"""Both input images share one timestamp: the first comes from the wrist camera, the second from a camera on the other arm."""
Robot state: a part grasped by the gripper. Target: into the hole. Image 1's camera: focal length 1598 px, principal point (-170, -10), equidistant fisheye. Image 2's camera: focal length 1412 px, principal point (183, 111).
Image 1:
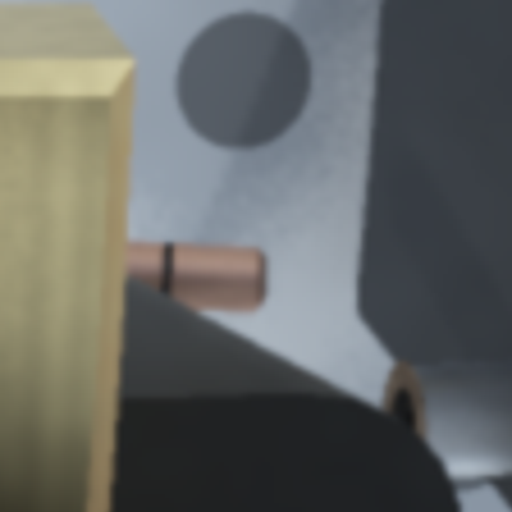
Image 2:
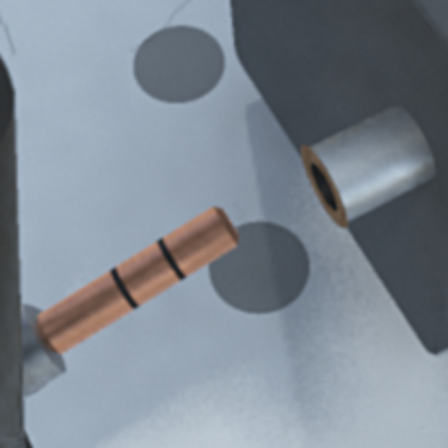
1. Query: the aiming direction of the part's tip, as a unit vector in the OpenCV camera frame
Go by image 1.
[0.98, 0.04, -0.21]

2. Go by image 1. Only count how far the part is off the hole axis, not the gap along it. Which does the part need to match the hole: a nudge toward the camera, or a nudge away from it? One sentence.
It needs a nudge toward the camera.

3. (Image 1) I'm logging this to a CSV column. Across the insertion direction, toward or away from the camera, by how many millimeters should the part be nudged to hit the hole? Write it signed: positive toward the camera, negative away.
10.4

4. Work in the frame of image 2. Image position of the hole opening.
(324, 186)

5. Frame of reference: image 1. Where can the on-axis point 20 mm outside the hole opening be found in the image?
(187, 436)

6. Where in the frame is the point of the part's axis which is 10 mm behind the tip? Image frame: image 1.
(161, 275)

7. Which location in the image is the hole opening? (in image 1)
(403, 424)

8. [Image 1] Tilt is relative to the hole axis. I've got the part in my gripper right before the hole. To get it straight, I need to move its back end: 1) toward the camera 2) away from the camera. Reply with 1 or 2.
1

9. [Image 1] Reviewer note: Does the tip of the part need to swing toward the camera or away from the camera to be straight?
The tip needs to swing 11.4° away from the camera.

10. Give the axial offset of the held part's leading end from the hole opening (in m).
0.0097 m

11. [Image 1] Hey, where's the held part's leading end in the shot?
(266, 280)

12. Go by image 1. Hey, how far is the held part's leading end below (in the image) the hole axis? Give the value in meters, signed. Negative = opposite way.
-0.0139

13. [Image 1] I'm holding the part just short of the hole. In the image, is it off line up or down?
up

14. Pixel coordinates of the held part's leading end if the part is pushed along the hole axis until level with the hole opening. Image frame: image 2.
(293, 191)

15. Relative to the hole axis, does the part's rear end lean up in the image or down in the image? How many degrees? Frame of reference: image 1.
Up, 5.1°

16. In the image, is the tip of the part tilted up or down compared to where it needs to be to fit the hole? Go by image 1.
down

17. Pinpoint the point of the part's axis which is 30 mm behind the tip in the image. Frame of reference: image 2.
(44, 337)

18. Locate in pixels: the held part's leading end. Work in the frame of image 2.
(231, 222)

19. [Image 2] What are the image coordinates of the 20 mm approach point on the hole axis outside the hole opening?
(182, 258)

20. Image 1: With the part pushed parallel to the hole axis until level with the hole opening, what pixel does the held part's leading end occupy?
(362, 276)

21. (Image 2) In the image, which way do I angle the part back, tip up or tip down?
Tip down

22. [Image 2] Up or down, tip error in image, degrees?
Up 5.1°
